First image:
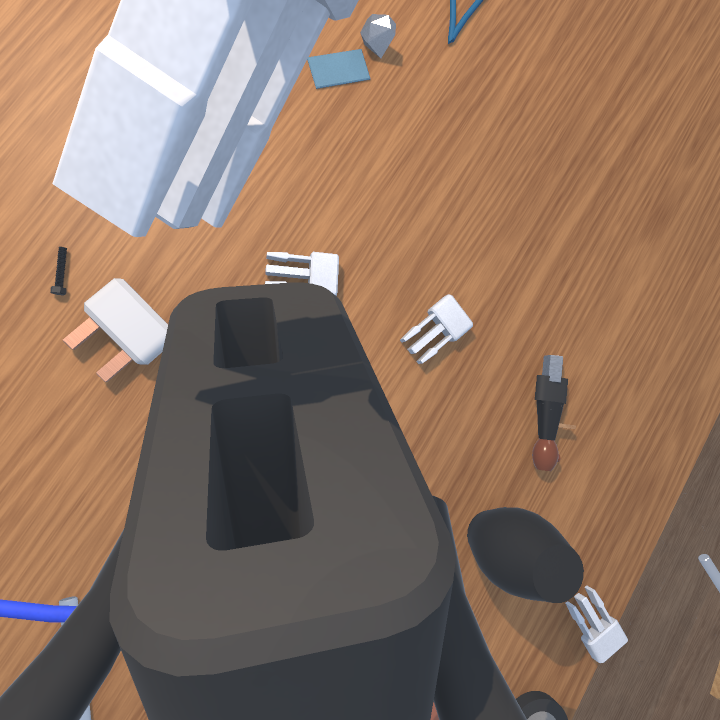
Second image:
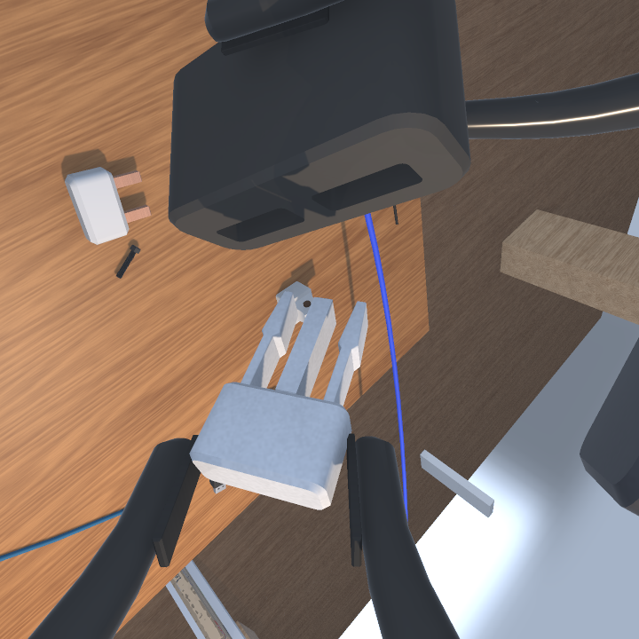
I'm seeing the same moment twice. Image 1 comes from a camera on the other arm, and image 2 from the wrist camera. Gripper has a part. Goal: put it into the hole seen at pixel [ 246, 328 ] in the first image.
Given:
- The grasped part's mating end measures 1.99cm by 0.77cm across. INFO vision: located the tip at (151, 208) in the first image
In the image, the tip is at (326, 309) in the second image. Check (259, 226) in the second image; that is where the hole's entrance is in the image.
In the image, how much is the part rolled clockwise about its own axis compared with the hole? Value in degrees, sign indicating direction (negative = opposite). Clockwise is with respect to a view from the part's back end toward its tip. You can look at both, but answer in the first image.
24

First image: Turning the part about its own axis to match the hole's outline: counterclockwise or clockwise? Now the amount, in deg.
counterclockwise, 24°

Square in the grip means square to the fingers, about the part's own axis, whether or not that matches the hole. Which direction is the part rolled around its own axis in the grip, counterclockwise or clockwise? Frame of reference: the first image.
counterclockwise

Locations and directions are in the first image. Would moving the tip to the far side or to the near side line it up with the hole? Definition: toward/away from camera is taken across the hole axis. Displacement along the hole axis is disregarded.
far side

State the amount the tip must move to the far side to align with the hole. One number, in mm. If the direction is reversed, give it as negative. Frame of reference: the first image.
12

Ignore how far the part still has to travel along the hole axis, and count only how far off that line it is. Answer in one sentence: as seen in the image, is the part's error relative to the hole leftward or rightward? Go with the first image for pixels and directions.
Its error is leftward.

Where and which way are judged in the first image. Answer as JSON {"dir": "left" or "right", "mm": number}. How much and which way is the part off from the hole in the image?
{"dir": "left", "mm": 8}

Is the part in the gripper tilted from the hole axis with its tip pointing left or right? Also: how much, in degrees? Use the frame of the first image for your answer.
left, 32°

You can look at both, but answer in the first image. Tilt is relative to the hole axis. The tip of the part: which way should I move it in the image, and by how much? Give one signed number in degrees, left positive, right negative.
-32°
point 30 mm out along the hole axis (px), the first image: (218, 80)
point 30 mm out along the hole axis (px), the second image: (259, 359)
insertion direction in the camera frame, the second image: [-0.03, -0.98, 0.19]
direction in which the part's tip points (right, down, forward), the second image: [0.29, -0.76, 0.59]
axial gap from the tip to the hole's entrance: 20 mm
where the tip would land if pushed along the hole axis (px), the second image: (323, 222)
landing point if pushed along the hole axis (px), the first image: (185, 381)
